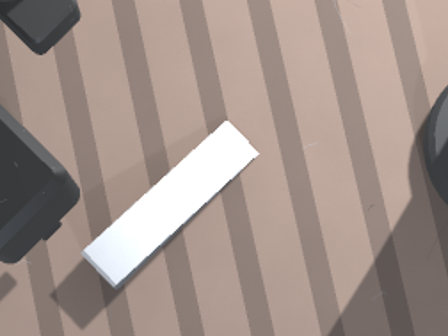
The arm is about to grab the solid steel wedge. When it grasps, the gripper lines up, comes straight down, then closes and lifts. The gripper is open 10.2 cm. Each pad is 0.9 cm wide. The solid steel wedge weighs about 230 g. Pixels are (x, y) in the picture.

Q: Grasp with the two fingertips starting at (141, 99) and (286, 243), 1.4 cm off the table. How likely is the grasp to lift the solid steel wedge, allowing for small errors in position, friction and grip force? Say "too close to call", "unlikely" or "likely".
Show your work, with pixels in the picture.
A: Way in: clear.
Between the pads: nothing. They close 0.6 cm short of it.
Answer: unlikely
